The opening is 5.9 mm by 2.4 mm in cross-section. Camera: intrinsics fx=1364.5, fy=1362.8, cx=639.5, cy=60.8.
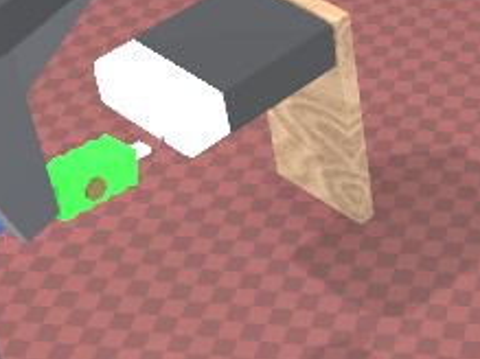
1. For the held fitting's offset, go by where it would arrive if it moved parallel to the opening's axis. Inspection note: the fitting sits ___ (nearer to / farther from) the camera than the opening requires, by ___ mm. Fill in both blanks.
Nearer to, 9.0 mm
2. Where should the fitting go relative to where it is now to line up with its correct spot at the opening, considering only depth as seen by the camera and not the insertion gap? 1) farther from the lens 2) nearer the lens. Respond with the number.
1
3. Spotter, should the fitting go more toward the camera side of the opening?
No
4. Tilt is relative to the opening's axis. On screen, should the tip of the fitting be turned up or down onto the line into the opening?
up
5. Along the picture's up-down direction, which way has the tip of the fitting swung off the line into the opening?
Downward
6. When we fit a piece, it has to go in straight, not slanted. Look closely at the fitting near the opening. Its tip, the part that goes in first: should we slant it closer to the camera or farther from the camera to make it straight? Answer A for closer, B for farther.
A
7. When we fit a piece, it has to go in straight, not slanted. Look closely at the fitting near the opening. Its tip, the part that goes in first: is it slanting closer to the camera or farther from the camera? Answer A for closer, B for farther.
B
